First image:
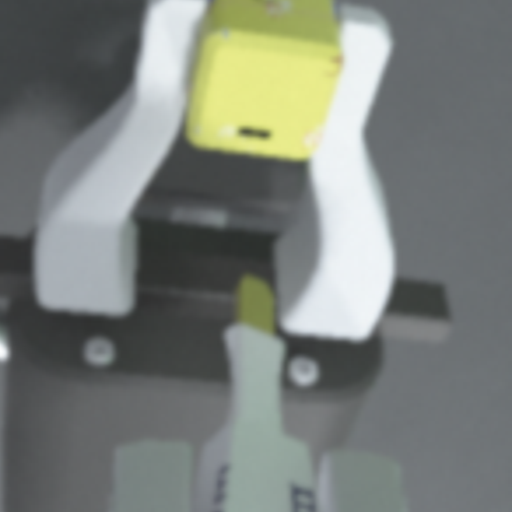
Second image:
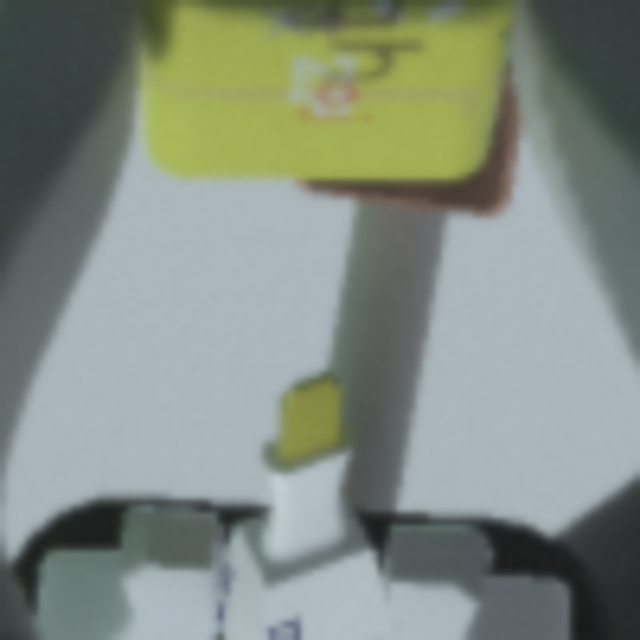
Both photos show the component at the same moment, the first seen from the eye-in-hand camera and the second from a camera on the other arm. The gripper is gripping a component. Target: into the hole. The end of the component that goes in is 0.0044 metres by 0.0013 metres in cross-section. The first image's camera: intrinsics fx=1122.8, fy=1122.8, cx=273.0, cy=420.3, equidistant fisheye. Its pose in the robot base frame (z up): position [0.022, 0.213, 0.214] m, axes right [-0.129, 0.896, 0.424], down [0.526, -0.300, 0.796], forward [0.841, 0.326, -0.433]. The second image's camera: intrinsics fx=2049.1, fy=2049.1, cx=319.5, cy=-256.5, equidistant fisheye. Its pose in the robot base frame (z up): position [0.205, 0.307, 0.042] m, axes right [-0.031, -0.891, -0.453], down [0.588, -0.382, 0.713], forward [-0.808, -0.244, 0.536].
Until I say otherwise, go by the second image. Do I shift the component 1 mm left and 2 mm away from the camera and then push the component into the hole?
No. That move goes the wrong way. Swing the component's tail end 2 deg left, pivoting on its tip. Twist it 21 deg counterclockwise, as seen from its tail end. Shift the component 1 mm left and 2 mm towards the camera. Then guide it straight in.
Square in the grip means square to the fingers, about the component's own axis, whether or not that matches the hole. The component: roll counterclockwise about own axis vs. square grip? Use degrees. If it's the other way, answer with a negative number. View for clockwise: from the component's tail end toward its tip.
-27
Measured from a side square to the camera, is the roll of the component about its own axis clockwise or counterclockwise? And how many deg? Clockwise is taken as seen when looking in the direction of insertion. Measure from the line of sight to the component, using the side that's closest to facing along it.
clockwise, 26 deg
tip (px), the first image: (255, 282)
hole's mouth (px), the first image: (254, 133)
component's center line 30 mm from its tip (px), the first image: (255, 502)
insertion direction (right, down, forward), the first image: [-0.05, -0.79, 0.60]
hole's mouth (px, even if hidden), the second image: (319, 131)
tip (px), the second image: (310, 381)
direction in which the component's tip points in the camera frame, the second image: [0.03, -0.76, -0.65]
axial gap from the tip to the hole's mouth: 31 mm
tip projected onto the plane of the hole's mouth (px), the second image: (345, 104)
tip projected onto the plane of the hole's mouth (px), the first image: (246, 120)
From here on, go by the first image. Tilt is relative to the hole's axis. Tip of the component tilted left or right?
Right
